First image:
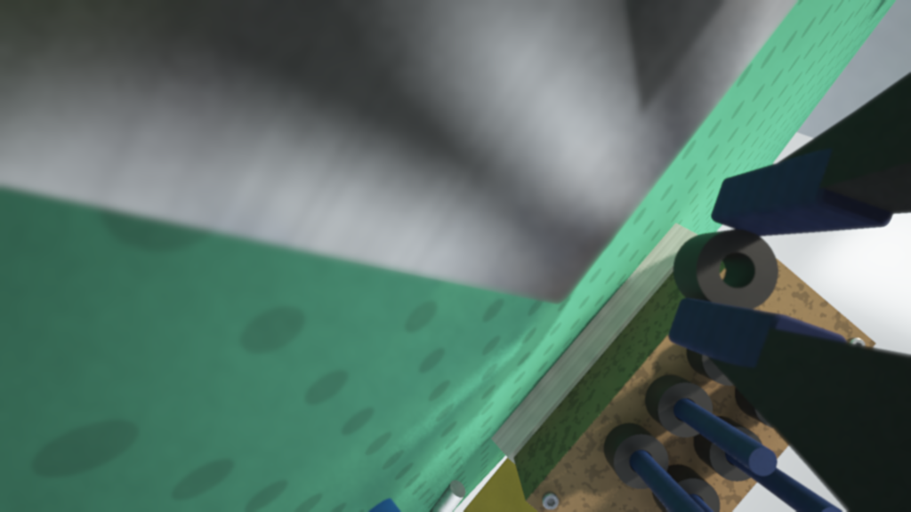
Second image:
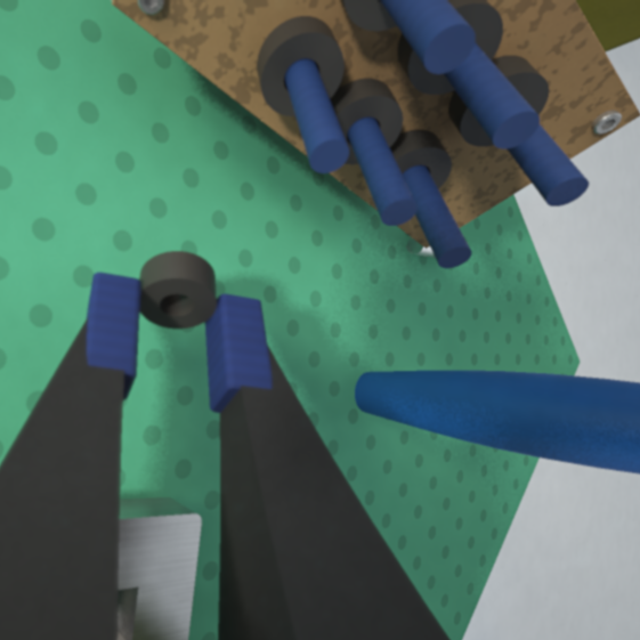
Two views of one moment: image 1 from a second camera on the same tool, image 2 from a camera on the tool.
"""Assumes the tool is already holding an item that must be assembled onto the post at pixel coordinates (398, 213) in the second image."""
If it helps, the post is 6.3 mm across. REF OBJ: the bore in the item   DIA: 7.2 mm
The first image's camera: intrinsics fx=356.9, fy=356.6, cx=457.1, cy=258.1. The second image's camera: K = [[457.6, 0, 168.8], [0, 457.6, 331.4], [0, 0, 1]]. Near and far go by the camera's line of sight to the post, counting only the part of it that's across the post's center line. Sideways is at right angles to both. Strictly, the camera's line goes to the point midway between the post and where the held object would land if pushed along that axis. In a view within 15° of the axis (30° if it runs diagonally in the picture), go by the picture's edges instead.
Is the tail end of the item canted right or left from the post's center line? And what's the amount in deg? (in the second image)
1 degree left
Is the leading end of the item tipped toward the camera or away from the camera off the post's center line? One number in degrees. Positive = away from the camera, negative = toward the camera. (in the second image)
+1
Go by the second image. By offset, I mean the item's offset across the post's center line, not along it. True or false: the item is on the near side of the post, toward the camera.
False
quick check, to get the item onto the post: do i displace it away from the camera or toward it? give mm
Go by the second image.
toward the camera, 2.1 mm
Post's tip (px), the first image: [763, 461]
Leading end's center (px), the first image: [709, 270]
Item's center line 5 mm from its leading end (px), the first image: [726, 270]
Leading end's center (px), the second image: [177, 277]
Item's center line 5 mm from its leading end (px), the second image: [177, 295]
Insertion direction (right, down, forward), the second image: [0.00, -0.81, 0.58]
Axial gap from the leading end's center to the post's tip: 1.3 mm
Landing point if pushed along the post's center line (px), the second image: [177, 273]
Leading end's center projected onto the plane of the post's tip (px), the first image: [705, 269]
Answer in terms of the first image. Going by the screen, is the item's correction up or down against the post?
The correction is down on the screen.
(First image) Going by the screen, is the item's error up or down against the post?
The error is up on the screen.
